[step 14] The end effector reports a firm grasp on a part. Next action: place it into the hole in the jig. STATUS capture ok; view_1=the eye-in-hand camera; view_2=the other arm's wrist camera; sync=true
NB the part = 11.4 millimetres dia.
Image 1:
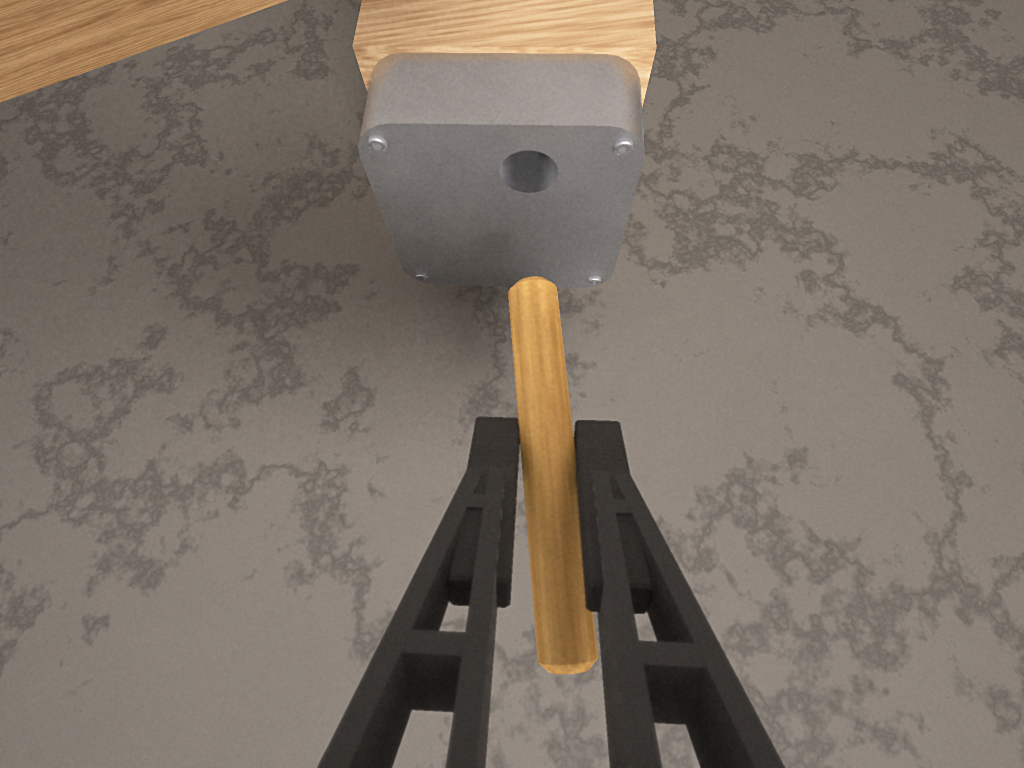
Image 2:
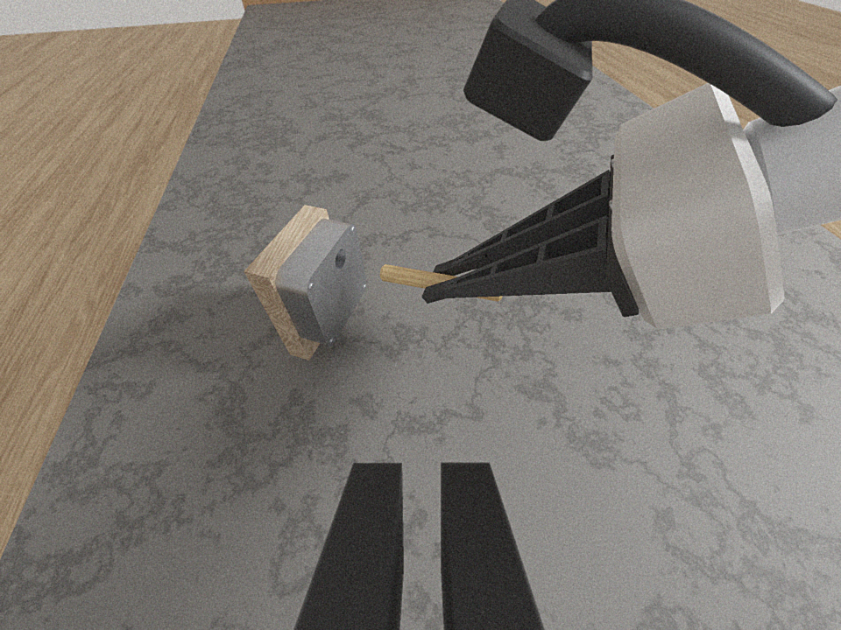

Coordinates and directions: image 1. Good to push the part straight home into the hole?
Not yet. Tilt the part's back end 7° left and 2° toward the camera, pivoting on its leading end. Move the part 2 mm left and 5 mm toward the camera. Then guide it straight in.
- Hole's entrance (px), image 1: (528, 172)
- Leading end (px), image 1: (531, 284)
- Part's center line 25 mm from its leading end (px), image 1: (541, 386)
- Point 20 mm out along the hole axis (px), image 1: (526, 241)
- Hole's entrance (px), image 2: (340, 259)
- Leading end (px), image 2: (381, 272)
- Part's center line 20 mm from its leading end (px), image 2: (410, 277)
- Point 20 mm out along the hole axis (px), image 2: (367, 265)
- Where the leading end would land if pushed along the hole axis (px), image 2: (342, 263)
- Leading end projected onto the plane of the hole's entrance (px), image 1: (535, 185)
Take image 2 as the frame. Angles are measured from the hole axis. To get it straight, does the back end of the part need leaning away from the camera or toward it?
Toward the camera
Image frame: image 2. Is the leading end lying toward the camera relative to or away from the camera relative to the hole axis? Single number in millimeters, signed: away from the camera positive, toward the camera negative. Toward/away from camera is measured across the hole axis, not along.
4
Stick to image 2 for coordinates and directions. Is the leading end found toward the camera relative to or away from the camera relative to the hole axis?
Away
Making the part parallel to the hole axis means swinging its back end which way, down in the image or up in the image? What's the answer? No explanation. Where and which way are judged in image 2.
Down
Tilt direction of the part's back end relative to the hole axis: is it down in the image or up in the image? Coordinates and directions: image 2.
Up
